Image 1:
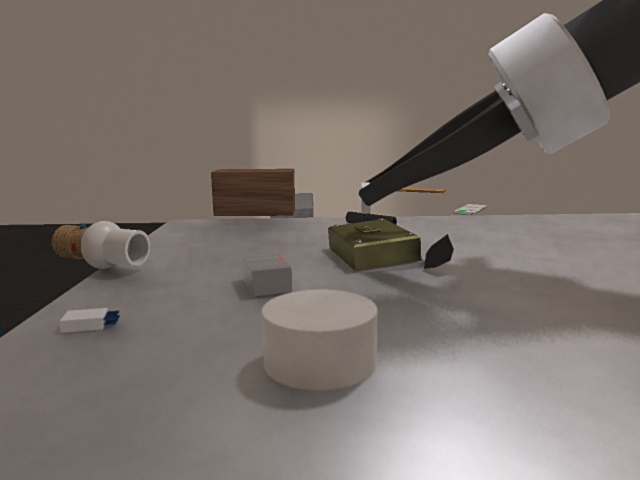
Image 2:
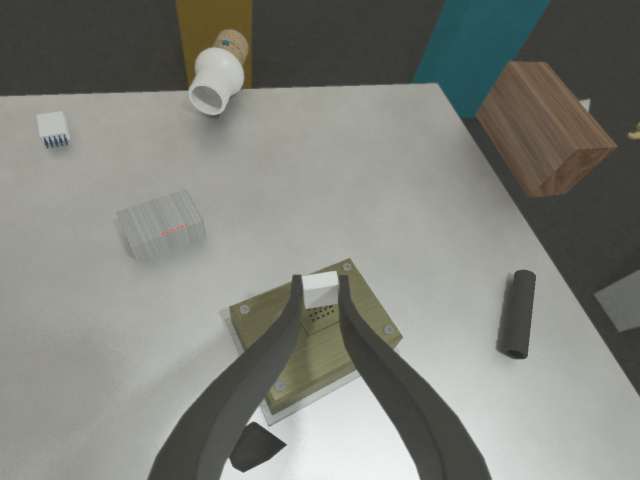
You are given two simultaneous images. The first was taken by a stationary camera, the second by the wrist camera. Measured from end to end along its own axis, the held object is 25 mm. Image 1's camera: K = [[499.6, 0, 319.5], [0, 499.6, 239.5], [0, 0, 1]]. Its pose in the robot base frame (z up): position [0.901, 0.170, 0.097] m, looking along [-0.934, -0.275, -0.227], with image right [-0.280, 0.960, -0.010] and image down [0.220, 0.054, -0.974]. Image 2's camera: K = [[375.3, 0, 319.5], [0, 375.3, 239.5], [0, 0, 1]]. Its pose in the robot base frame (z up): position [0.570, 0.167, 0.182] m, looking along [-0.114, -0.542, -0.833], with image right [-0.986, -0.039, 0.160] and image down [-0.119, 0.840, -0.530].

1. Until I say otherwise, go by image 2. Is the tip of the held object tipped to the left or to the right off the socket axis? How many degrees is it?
right, 6 degrees

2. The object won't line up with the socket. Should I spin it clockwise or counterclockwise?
Spin it 18° counterclockwise.

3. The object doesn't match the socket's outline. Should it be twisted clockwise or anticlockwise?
anticlockwise

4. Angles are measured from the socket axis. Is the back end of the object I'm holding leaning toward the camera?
Yes.

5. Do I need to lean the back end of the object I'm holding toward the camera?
No.

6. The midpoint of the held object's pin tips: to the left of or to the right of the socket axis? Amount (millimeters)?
left, 1.7 mm

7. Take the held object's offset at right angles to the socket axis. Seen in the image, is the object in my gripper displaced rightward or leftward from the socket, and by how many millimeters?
Leftward, 1.7 mm

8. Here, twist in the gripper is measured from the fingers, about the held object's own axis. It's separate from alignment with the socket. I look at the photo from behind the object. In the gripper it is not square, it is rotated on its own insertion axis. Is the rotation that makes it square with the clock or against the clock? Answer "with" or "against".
with

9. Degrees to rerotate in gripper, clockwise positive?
+10°
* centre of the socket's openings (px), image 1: (367, 227)
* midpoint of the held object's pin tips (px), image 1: (365, 218)
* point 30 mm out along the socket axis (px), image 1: (364, 187)
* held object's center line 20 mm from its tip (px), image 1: (365, 191)
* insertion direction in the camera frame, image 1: [0.08, 0.97, 0.24]
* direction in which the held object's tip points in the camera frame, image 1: [0.05, 0.93, 0.37]
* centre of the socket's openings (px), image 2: (321, 313)
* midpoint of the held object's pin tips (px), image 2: (320, 305)
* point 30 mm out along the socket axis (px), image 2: (331, 280)
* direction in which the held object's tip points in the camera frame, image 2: [0.00, 0.54, 0.84]
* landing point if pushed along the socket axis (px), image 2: (318, 312)
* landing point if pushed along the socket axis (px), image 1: (366, 228)

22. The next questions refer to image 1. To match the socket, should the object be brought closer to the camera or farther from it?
Farther

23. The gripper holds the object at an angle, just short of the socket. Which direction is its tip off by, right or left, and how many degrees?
Left, 3 degrees

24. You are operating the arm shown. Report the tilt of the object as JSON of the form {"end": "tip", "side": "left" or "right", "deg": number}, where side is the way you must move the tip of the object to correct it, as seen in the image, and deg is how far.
{"end": "tip", "side": "right", "deg": 3}
